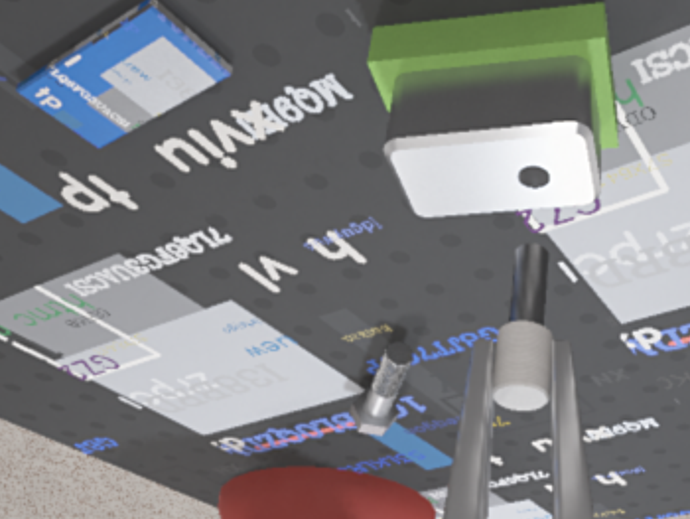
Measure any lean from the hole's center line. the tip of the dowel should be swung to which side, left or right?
left

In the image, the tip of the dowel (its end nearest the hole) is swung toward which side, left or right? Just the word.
right

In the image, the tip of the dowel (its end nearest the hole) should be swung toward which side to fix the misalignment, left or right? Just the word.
left
